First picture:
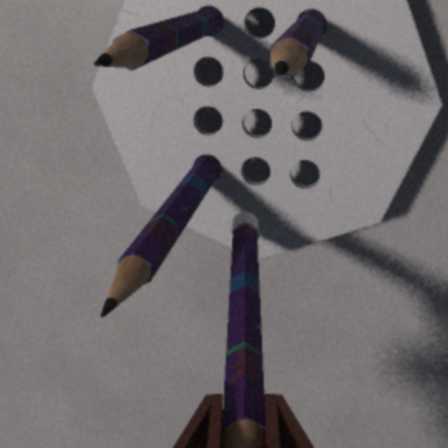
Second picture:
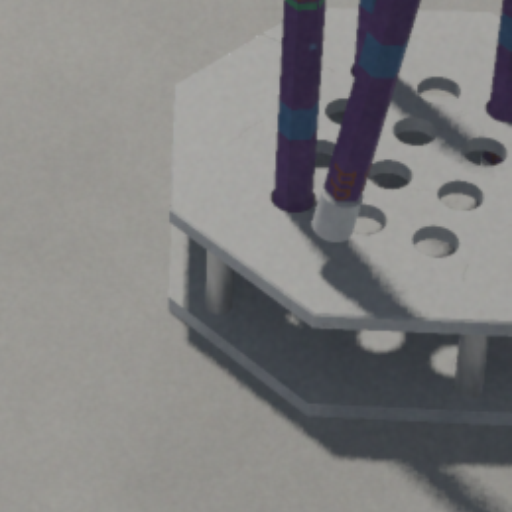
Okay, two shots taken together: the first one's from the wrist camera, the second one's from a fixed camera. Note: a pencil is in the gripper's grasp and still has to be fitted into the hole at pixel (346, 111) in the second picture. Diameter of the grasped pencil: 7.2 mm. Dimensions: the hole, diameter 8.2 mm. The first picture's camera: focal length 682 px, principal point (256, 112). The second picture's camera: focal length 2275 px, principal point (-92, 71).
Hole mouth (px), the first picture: (208, 71)
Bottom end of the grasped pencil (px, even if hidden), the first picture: (245, 223)
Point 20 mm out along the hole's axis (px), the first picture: (191, 84)
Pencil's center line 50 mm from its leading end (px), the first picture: (244, 311)
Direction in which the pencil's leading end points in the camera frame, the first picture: [-0.01, -0.18, 0.98]
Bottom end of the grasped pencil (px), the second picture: (331, 231)
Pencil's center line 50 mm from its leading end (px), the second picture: (394, 13)
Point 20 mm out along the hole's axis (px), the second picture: (353, 28)
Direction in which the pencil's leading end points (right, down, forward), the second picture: [-0.08, 0.74, 0.66]
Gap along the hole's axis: 6.9 mm
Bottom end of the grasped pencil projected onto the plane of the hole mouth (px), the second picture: (329, 260)
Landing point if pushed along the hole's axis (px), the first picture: (248, 214)
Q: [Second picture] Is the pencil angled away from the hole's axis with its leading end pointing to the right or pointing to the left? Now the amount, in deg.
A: Left, 9°
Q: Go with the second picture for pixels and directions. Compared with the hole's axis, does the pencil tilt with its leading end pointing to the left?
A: Yes
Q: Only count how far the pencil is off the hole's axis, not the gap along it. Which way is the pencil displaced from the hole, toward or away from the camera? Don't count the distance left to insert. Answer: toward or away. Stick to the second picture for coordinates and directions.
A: toward
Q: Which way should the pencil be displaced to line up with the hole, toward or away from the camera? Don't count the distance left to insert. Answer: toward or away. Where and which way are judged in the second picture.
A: away
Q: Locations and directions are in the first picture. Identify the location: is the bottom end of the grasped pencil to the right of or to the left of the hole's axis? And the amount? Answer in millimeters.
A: Right, 10.8 mm
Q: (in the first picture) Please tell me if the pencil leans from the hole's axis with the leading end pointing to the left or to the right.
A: Left
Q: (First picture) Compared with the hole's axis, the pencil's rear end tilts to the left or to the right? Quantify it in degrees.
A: Right, 8°
